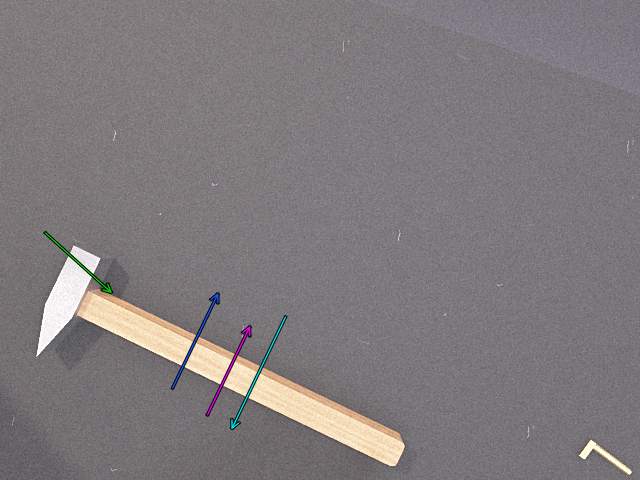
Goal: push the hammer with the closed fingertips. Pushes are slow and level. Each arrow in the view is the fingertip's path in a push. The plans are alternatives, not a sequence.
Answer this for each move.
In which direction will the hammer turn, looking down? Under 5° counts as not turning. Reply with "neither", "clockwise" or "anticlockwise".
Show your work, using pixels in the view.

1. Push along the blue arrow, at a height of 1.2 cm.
Center of mass: [103, 306]
Path: [172, 388] to [217, 294]
Looking along the push, its line passes 7.0 cm right of the center of mass.
Pushing on the right turns it counterclockwise.
Answer: anticlockwise

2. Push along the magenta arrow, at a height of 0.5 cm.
Center of mass: [103, 306]
Path: [207, 415] to [249, 327]
Looking along the push, its line passes 10.0 cm right of the center of mass.
Pushing on the right turns it counterclockwise.
Answer: anticlockwise
